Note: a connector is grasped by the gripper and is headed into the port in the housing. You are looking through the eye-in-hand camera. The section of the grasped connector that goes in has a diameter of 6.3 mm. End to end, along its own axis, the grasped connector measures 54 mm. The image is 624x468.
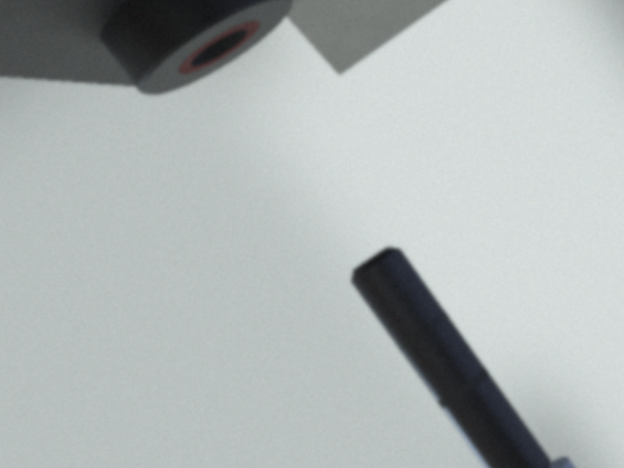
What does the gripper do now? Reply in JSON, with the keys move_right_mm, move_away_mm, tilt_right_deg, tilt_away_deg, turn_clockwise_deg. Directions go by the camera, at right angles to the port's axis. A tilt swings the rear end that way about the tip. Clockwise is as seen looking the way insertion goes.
{"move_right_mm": 0.2, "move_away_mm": 0.0, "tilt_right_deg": 1, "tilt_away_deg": 0, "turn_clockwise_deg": 0}
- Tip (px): [370, 257]
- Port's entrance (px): [219, 47]
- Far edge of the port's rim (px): [224, 53]
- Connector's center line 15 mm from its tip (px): [452, 372]
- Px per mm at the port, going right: 9.9
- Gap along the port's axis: 26.4 mm
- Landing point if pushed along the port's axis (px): [217, 48]
